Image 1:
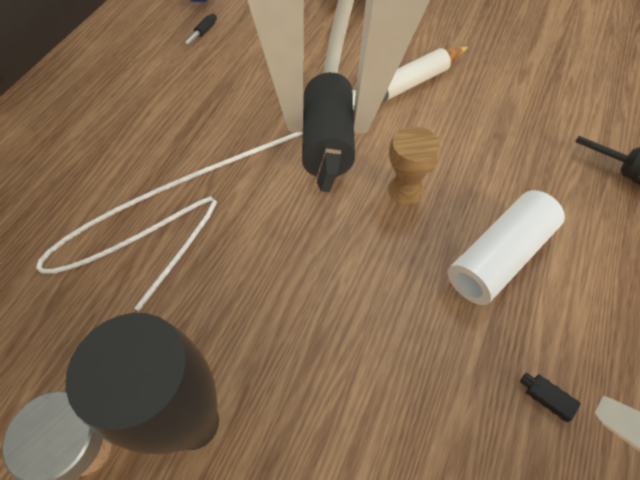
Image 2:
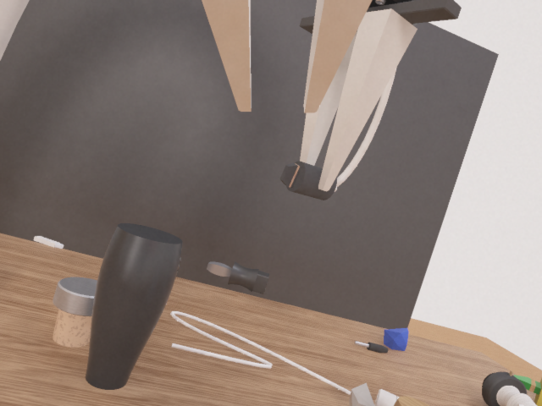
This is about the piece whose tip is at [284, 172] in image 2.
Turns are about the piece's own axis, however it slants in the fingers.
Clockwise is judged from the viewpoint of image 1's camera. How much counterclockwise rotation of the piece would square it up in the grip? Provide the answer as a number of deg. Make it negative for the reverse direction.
10

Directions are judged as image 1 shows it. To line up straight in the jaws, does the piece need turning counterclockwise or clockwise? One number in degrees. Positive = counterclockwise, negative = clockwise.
10
